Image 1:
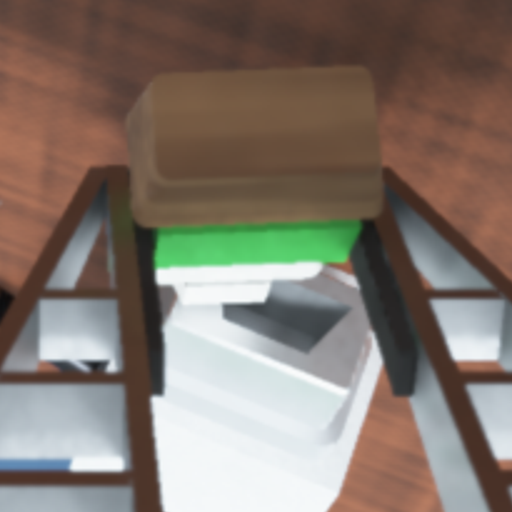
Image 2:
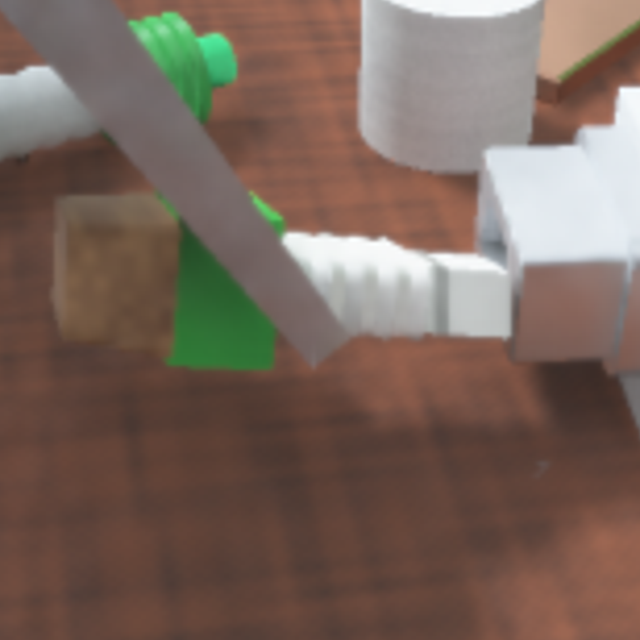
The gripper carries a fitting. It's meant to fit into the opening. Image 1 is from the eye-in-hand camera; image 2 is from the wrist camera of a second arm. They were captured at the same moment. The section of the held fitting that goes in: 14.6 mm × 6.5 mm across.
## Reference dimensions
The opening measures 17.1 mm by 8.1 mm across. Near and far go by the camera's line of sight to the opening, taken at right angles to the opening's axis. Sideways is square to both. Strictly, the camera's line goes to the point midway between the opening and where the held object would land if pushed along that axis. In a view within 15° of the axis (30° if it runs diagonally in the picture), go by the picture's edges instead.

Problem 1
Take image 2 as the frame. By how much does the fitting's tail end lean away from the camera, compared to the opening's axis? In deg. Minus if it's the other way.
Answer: -8

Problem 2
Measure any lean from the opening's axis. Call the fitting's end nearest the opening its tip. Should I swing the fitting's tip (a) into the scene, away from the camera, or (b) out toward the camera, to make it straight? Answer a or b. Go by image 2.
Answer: b

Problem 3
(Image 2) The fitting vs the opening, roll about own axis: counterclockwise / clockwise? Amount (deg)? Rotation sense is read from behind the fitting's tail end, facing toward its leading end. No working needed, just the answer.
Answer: Counterclockwise, 25°

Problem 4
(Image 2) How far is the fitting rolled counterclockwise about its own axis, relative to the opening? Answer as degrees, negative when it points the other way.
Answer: 25

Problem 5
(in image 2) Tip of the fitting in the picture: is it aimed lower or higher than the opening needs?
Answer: lower

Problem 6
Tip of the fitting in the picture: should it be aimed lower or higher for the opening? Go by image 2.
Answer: higher

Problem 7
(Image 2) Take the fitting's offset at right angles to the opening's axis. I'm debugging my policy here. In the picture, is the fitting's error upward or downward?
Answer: Downward

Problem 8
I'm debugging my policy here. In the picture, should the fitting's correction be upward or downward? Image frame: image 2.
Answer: Upward

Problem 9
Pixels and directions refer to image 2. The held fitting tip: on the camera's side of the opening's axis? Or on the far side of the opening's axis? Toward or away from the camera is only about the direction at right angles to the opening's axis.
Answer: Camera's side

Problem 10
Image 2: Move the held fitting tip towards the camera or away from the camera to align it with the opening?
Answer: Away
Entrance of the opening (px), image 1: (275, 308)
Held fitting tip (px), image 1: (220, 277)
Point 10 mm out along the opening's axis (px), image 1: (295, 270)
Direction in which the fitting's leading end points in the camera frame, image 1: [0.00, 0.36, 0.93]
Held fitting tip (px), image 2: (493, 294)
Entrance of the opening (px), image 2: (495, 253)
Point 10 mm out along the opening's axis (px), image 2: (406, 257)
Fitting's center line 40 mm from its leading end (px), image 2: (114, 268)
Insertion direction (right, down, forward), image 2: [0.98, -0.06, 0.16]
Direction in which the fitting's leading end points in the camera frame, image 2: [0.95, 0.02, 0.31]
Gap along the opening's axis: 1.5 mm
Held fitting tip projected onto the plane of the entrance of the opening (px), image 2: (507, 293)
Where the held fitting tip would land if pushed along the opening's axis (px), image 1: (218, 283)

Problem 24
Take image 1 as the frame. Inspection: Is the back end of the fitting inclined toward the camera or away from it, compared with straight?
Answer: The back end is inclined 10° toward the camera.

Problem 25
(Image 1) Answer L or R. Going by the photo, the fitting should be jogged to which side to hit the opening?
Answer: R

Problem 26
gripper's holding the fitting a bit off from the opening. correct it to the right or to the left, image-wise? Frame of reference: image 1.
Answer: to the right

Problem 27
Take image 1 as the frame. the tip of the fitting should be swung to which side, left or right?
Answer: left

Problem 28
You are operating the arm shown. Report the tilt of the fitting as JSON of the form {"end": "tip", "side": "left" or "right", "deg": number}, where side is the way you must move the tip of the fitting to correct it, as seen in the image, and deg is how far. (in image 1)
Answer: {"end": "tip", "side": "left", "deg": 2}
